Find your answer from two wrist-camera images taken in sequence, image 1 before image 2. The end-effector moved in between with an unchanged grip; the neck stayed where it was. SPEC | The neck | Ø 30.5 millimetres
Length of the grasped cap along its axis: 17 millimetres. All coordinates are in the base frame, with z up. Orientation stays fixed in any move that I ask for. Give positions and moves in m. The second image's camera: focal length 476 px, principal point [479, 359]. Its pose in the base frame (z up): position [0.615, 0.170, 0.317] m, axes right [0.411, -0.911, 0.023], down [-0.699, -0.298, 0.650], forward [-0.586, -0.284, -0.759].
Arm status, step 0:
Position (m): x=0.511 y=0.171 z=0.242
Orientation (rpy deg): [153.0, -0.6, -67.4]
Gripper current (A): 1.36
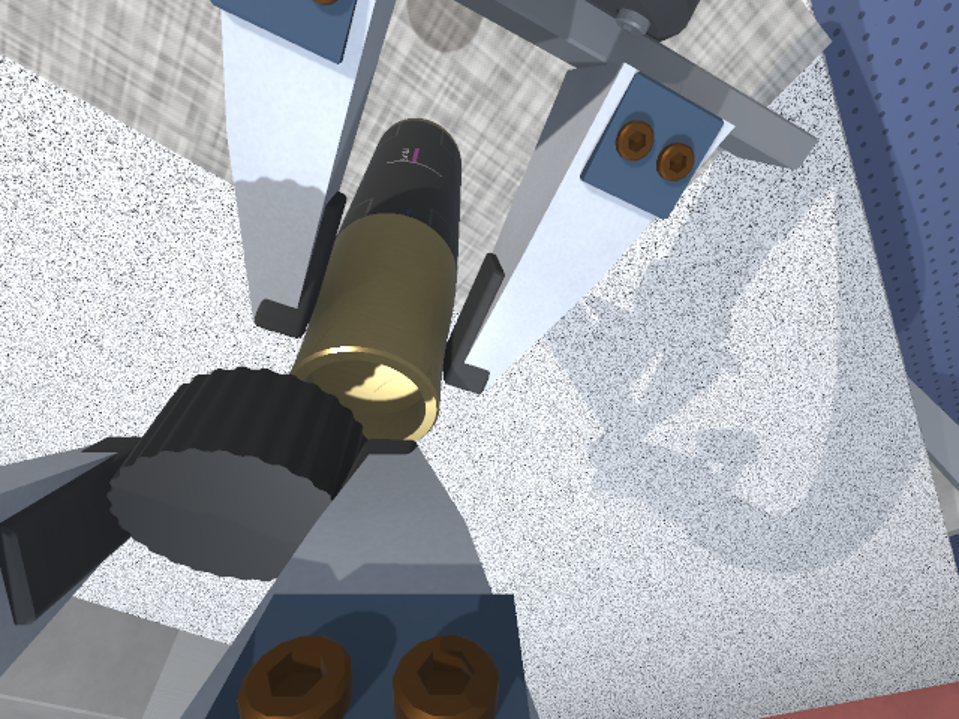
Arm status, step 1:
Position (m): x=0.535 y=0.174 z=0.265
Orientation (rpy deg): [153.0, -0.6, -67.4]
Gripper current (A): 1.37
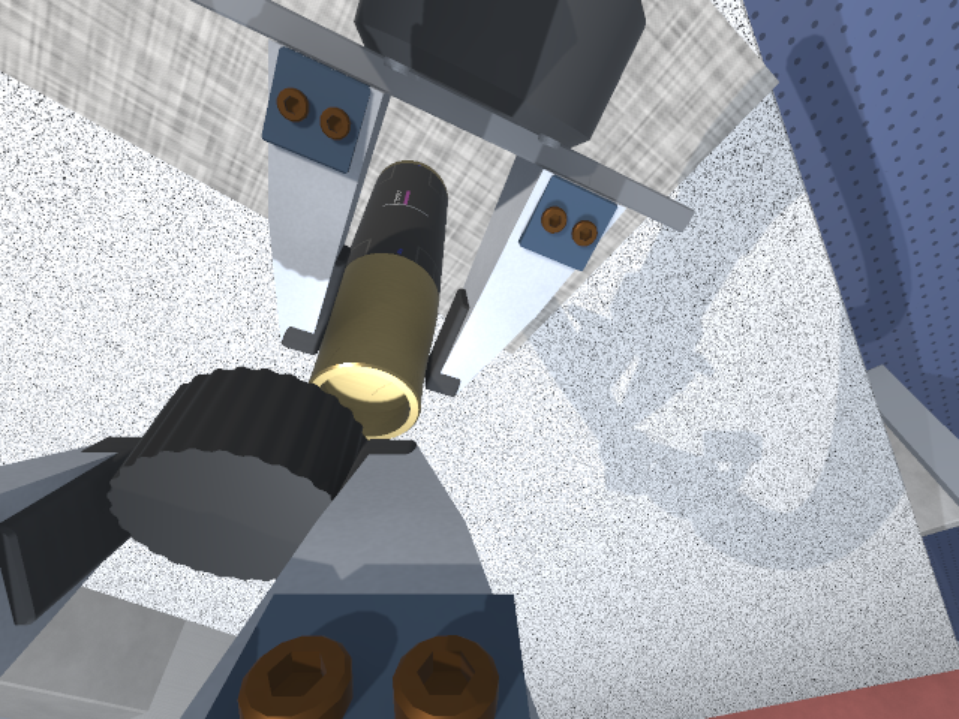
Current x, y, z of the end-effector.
x=0.535 y=0.174 z=0.265
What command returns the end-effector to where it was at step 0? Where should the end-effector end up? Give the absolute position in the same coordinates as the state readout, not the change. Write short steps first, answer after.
Now at x=0.535 y=0.174 z=0.265
Move by x=-0.024 y=-0.003 z=-0.023
x: 0.535 - 0.024 = 0.511
y: 0.174 - 0.003 = 0.171
z: 0.265 - 0.023 = 0.242
Final answer: x=0.511 y=0.171 z=0.242
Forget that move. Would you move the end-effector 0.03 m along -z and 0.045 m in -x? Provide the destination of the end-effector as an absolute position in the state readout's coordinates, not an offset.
x=0.490 y=0.174 z=0.235
